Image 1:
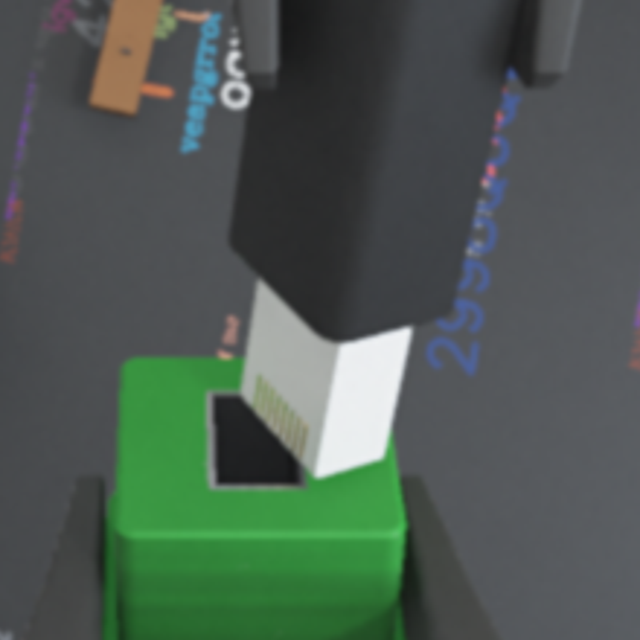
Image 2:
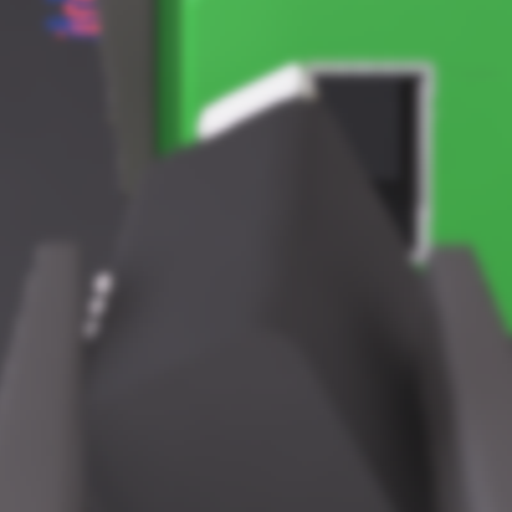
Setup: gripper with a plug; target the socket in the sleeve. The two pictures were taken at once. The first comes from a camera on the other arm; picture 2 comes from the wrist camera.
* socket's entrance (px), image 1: (255, 438)
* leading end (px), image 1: (309, 427)
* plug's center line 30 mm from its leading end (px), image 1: (369, 111)
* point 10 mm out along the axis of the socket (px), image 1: (258, 342)
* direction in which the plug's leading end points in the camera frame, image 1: [-0.10, 0.83, 0.55]
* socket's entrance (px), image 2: (366, 162)
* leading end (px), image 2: (296, 165)
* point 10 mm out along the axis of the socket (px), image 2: (379, 213)
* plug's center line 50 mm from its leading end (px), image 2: (249, 492)
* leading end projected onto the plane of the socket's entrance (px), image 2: (295, 158)
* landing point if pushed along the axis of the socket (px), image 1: (309, 440)
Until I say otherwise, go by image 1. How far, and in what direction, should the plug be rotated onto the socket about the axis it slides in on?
29.4 degrees clockwise
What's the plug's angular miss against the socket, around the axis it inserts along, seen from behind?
29.4 degrees counterclockwise
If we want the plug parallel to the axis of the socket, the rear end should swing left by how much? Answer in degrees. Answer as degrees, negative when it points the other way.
5.8
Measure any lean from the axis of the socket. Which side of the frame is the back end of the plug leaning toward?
Right
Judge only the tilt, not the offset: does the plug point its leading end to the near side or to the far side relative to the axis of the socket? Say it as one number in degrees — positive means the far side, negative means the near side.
-0.5
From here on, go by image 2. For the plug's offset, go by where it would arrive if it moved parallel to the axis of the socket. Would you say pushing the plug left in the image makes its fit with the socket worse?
Yes
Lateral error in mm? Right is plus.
-4 mm
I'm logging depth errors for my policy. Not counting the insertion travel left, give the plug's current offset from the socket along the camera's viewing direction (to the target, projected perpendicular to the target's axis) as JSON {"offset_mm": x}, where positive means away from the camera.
{"offset_mm": -1}
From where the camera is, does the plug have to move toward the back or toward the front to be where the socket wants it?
back
